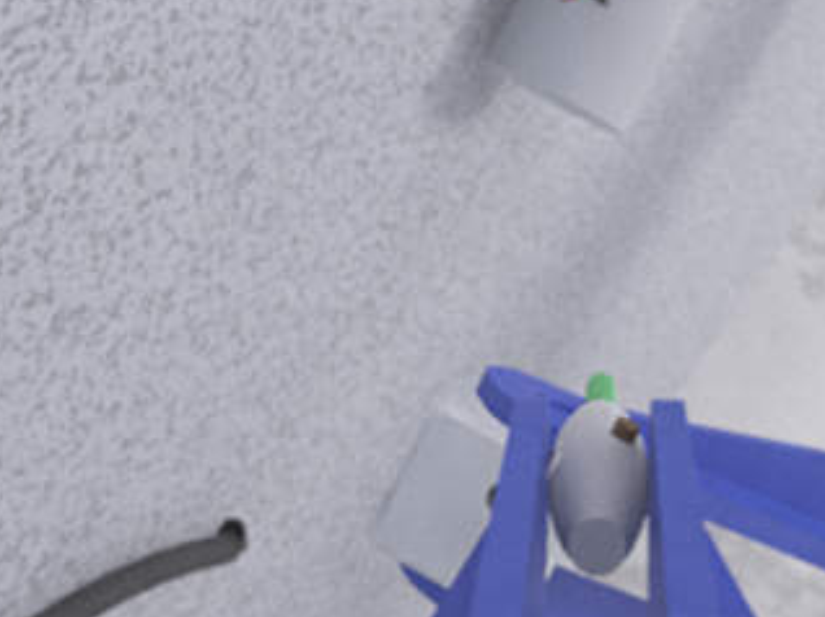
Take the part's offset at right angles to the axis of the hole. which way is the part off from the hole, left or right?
right
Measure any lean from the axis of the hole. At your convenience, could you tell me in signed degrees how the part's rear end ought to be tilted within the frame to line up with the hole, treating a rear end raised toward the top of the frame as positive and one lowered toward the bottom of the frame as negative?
+9°
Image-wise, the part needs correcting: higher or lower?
Lower
